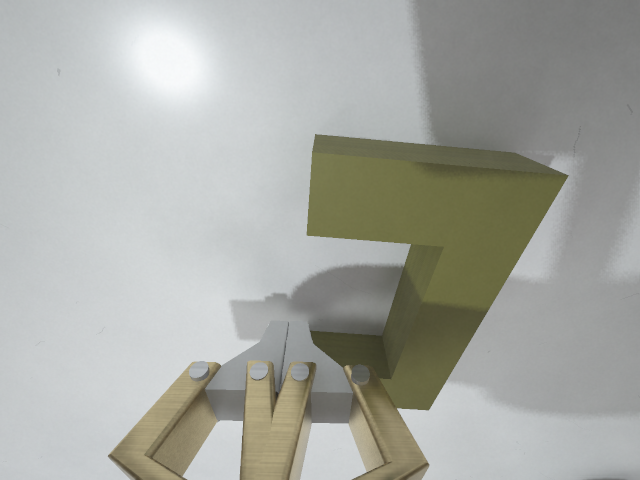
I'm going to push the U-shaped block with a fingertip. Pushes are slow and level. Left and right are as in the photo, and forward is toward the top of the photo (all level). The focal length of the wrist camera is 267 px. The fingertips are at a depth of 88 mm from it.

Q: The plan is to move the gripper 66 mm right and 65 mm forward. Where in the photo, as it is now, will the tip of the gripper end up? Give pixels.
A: [604, 127]

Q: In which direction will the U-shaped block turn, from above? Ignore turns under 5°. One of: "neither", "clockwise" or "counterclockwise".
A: clockwise

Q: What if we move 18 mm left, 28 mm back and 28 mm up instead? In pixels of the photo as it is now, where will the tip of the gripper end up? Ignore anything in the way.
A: [226, 474]

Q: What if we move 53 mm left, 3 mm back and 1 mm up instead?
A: [134, 342]

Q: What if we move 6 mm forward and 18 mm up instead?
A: [281, 381]
